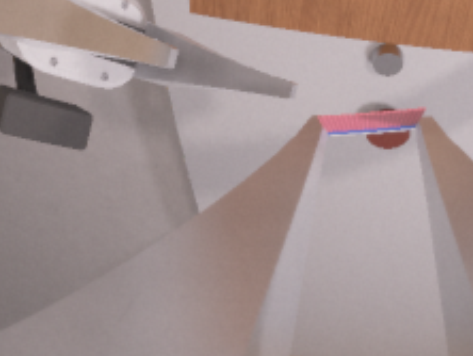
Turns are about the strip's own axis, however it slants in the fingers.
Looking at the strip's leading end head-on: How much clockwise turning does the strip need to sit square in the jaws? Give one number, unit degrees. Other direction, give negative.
-5

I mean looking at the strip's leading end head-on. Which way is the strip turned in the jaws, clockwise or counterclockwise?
Clockwise

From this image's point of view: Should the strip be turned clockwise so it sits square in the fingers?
Yes
